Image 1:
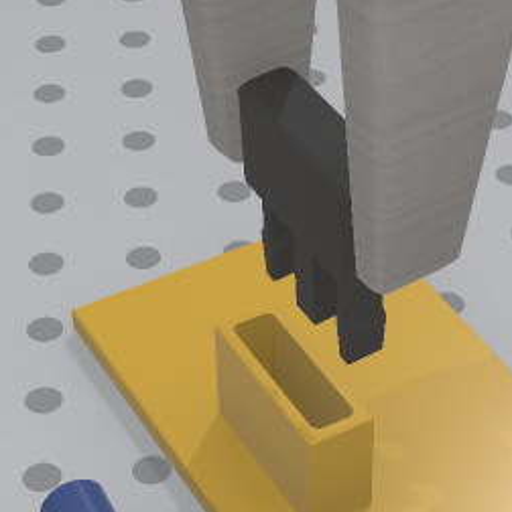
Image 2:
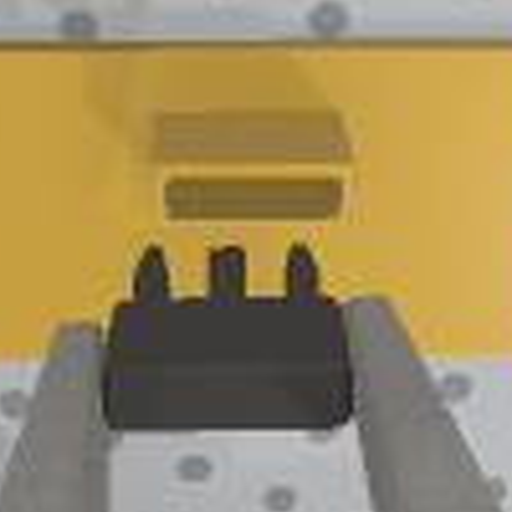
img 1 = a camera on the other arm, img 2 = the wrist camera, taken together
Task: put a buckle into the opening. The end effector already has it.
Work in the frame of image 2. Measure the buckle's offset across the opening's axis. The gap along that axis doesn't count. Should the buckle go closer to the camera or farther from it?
Closer
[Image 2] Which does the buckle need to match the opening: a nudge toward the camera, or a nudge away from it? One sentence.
It needs a nudge toward the camera.
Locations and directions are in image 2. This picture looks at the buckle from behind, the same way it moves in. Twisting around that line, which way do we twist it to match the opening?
Clockwise.
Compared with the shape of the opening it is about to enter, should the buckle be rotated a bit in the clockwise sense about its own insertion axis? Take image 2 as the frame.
Yes
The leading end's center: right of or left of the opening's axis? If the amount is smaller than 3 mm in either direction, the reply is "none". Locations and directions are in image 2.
left
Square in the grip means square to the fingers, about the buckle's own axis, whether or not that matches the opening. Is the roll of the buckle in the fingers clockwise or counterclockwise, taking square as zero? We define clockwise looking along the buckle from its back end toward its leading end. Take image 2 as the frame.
clockwise
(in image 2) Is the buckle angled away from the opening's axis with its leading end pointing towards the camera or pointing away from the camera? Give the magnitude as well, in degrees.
away, 4°
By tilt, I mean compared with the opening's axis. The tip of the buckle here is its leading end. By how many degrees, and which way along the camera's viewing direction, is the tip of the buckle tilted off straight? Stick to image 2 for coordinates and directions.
4° away from the camera
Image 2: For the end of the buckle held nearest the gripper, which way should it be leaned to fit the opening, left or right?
right
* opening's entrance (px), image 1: (292, 369)
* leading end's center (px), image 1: (323, 309)
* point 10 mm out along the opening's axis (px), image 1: (291, 320)
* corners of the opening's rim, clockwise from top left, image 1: (230, 326), (270, 311), (357, 413), (314, 431)
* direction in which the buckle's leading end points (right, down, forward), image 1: [0.05, 0.65, 0.75]
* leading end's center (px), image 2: (226, 265)
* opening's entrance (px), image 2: (253, 198)
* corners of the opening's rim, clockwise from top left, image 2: (164, 176), (343, 175), (340, 218), (165, 220)
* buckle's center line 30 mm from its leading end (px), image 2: (227, 382)
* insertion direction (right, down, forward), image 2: [-0.03, -0.40, 0.92]
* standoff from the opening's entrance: 14.6 mm
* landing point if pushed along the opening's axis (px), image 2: (222, 214)
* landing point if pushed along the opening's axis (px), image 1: (323, 381)
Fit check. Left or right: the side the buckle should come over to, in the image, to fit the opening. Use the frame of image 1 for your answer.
Left
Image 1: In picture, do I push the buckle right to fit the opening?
No
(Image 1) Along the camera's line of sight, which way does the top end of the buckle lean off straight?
Toward the camera
